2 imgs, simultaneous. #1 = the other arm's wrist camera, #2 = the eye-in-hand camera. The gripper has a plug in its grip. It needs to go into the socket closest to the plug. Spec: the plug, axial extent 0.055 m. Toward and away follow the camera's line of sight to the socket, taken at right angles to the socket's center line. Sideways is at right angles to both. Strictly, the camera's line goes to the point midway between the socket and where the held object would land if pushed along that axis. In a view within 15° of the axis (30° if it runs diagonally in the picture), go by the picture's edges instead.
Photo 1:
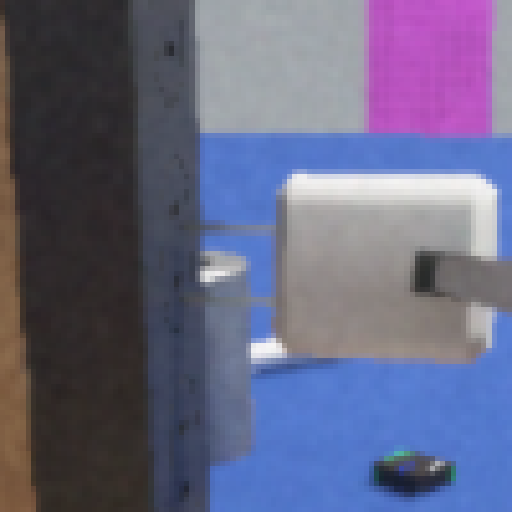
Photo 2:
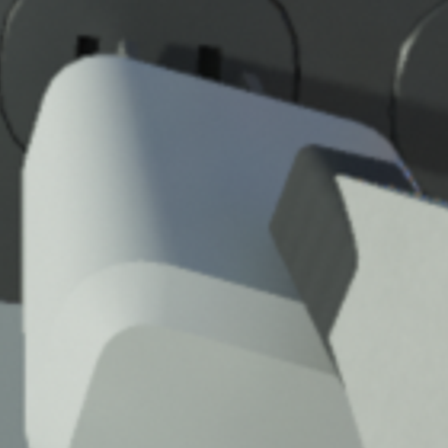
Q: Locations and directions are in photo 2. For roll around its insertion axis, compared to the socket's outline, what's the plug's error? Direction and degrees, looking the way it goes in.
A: Clockwise 12°
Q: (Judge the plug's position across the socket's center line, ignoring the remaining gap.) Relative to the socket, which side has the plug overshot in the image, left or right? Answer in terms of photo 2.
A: Right
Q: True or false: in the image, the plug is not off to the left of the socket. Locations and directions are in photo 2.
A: True
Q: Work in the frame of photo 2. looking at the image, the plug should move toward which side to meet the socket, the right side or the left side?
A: the left side
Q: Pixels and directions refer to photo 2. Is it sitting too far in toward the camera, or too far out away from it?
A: Too far out away from it
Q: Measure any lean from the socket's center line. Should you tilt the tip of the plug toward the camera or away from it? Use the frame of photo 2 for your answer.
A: away
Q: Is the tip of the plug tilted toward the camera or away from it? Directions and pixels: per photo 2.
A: toward
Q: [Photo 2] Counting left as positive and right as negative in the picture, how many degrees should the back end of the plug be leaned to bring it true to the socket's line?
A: -2°
